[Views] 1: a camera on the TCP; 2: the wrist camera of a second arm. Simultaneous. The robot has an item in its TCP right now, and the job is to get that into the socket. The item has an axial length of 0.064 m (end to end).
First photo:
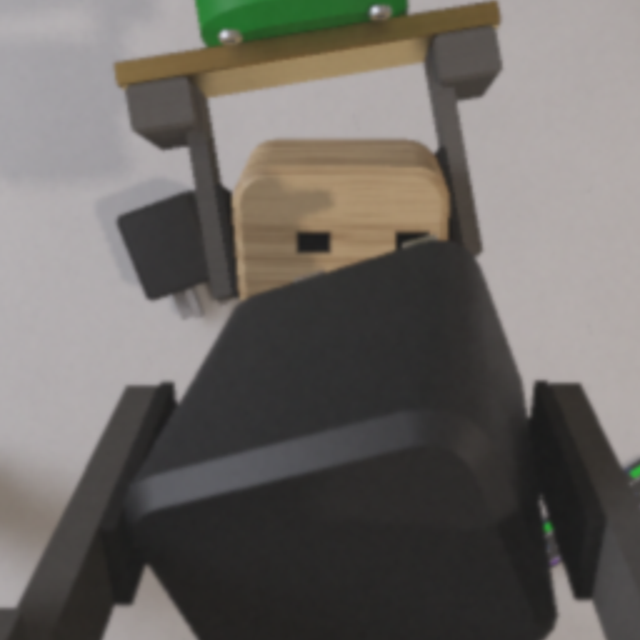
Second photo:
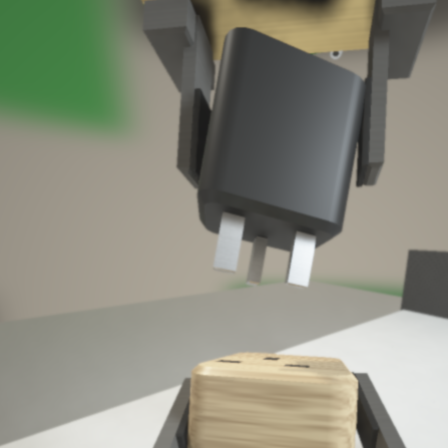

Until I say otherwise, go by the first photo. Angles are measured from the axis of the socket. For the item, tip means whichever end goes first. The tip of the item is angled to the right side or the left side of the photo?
It is angled to the right side.

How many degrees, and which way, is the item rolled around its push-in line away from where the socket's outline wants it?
22° counterclockwise.

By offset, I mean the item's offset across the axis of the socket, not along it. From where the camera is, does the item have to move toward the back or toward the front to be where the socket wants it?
back

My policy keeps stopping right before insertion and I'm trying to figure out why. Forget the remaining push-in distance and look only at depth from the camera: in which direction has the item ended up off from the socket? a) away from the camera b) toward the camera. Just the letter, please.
b

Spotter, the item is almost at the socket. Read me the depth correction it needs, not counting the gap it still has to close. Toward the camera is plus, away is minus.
-7.4 mm

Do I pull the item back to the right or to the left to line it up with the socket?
left

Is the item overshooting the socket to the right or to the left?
right

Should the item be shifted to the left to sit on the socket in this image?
Yes
